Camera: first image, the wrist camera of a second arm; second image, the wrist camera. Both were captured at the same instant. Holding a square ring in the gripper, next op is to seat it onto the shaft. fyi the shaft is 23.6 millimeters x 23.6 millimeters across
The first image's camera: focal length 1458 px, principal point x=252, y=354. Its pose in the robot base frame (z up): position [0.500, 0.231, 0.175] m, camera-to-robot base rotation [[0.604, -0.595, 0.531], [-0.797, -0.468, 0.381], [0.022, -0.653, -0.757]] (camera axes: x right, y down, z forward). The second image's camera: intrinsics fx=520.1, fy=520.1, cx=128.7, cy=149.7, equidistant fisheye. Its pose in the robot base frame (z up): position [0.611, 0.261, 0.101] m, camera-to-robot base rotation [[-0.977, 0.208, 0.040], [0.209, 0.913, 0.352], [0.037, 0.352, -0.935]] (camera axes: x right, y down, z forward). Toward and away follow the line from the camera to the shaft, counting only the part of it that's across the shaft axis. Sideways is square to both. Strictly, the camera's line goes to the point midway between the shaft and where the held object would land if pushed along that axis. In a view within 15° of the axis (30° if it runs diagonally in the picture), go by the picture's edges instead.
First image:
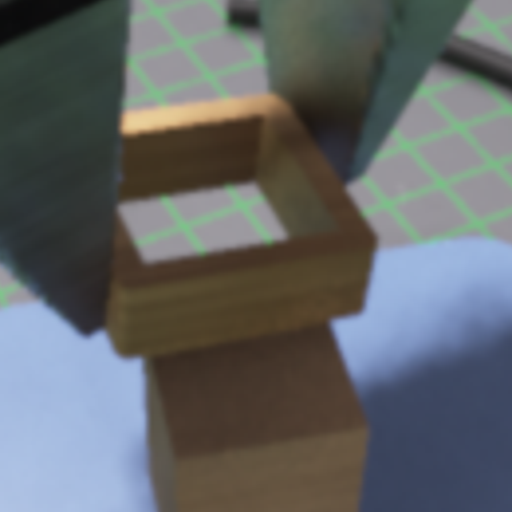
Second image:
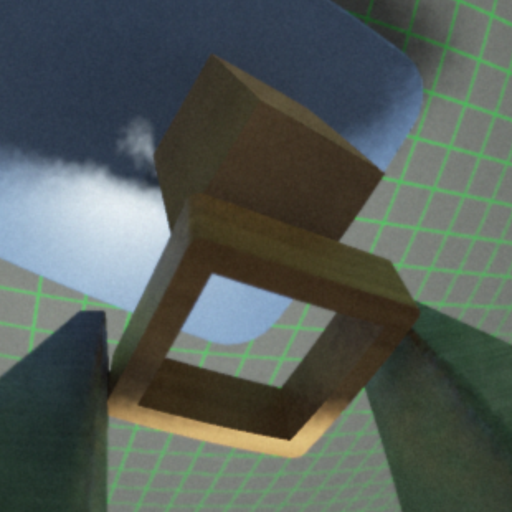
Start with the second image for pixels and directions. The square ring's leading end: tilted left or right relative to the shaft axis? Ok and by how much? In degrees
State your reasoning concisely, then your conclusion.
Leading end at x=249, y=316
10 mm back along its center line: x=257, y=364
If it were straight, that would be at x=266, y=363
The difference has a component of 8.9 px left
At about 7.6 px/mm, that's 8.9 / 7.6 = 1.2 mm
Its back end leans asin(1.2 / 10) = 7° that way, so its leading end points right
=> right, 7°

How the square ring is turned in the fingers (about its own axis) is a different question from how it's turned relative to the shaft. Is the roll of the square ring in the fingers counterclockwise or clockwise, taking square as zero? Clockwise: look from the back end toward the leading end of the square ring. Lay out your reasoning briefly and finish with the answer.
Across its leading end, its midline runs from x=146, y=284 to x=339, y=342
Square in the fingers, that would run from x=139, y=315 to x=353, y=313
So it's rolled about 21° clockwise
=> clockwise

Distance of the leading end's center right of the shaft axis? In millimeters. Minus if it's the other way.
-11.3

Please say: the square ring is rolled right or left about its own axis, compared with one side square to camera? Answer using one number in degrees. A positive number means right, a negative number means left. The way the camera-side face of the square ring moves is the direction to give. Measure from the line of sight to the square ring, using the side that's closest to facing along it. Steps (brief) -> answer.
Across its leading end, its midline runs from x=146, y=284 to x=339, y=342
Square to the camera, that would run from x=142, y=334 to x=356, y=294
So it's rolled about 34° right
=> +34

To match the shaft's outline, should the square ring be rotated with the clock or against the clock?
with

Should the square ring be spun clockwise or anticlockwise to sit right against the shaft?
clockwise

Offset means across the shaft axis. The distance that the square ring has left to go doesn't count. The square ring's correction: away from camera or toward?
Toward the camera.

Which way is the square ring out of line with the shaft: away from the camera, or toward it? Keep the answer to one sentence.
It is out of line away from the camera.
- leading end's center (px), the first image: x=201, y=254
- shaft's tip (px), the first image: x=250, y=369
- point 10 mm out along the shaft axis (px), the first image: x=252, y=314
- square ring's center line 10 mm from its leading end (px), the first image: x=207, y=192
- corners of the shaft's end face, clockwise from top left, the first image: x=139, y=314, x=319, y=286, x=369, y=427, x=175, y=460
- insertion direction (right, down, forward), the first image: [-0.02, 0.65, 0.76]
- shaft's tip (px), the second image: x=283, y=208
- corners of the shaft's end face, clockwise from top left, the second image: x=260, y=99, x=385, y=173, x=298, y=295, x=171, y=242
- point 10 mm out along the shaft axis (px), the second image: x=306, y=243
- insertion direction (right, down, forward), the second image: [-0.04, -0.35, 0.94]
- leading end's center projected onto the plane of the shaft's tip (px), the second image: x=242, y=296
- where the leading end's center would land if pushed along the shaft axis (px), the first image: x=201, y=283
